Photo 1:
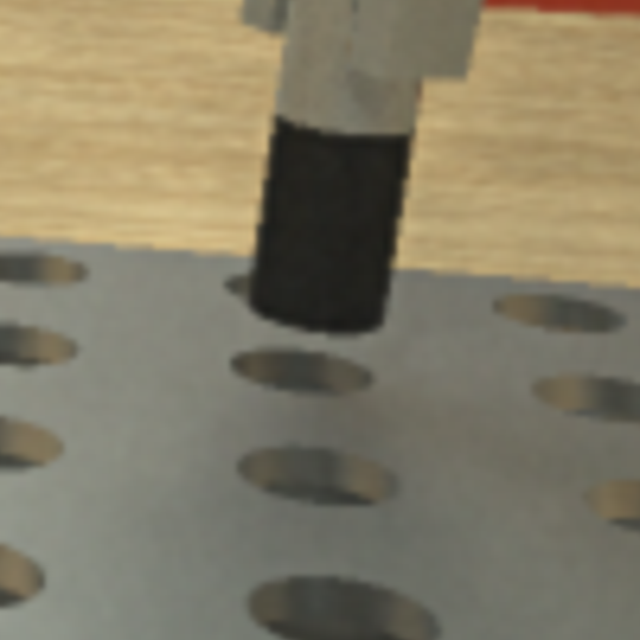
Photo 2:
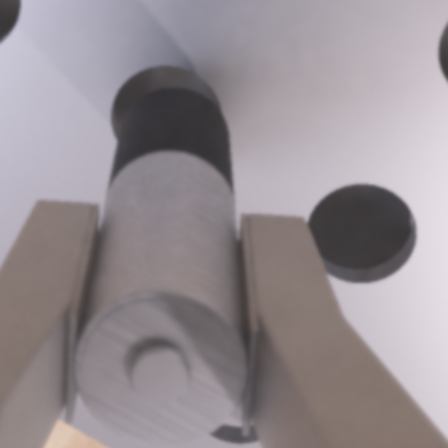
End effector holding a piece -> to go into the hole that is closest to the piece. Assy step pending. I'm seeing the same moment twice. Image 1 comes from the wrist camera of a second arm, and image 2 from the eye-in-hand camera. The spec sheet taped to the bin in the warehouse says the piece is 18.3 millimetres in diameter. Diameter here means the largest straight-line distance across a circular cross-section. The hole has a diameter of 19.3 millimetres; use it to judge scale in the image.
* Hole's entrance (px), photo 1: (301,370)
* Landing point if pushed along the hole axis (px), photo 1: (308,375)
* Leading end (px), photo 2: (174,139)
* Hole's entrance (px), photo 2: (166,118)
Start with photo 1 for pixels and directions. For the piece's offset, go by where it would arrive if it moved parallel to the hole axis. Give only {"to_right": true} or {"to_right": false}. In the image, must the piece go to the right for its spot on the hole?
{"to_right": false}
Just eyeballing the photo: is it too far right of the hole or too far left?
It's too far right.
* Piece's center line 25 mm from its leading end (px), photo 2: (170,205)
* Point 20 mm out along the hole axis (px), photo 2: (158,168)
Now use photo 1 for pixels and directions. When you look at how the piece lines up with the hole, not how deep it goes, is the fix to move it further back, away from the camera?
Yes
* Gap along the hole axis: 8.7 mm
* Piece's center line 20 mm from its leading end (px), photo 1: (336,173)
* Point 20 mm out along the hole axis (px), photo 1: (314,231)
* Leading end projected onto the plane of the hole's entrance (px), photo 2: (177,119)
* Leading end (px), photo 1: (314,314)
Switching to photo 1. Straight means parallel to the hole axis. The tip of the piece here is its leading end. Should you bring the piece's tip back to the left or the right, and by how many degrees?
The right, 2.8°
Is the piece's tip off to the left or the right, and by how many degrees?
The left, 2.8°
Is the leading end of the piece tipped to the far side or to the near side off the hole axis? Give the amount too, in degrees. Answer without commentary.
0.4° to the far side
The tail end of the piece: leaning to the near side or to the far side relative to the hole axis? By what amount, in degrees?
0.4° to the near side
